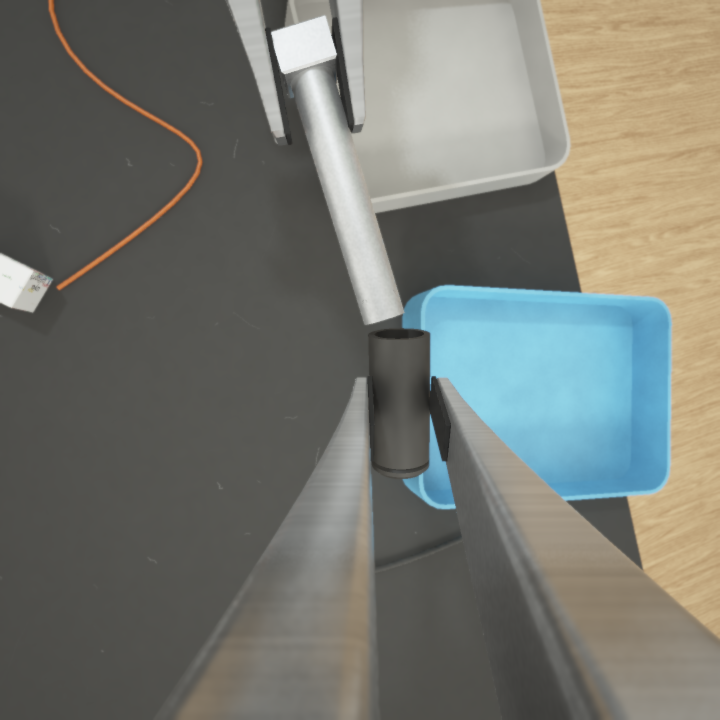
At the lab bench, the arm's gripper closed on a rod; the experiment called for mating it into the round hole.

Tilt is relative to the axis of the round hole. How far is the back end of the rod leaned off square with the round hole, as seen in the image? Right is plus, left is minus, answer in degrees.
-16°

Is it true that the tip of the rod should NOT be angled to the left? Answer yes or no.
no

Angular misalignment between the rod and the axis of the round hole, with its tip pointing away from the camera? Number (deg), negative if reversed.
-6

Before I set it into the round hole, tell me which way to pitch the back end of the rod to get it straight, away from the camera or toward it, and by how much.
Toward the camera by 6°
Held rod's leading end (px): [384, 318]
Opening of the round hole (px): [399, 333]
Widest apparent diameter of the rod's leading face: 42 px
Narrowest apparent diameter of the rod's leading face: 2 px
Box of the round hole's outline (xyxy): [374, 329, 423, 338]
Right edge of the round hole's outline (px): [424, 333]
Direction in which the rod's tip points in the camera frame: [0.30, 0.95, 0.12]
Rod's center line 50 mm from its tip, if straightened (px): [380, 114]
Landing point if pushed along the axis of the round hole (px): [384, 334]
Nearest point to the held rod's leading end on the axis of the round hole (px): [399, 318]
